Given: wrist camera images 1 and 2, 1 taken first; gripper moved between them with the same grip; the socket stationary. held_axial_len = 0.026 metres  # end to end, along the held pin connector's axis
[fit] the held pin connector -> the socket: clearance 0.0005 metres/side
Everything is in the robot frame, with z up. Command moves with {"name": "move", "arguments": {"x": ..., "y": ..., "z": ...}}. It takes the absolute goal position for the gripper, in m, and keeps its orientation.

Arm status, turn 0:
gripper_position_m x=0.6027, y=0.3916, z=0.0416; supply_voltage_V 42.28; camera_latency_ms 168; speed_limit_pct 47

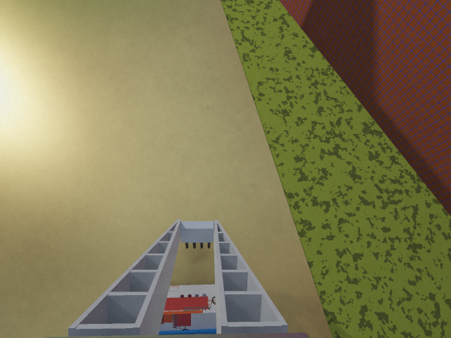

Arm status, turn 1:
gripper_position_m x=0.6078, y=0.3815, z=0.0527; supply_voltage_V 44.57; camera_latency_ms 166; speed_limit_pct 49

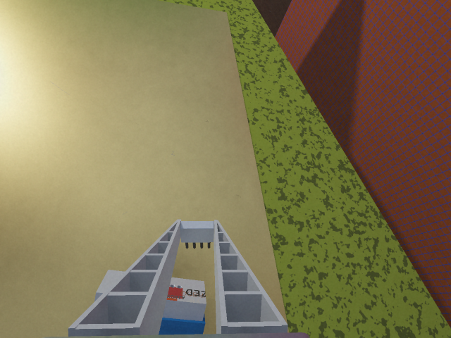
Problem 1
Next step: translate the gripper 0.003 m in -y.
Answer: {"name": "move", "arguments": {"x": 0.6078, "y": 0.3785, "z": 0.0527}}
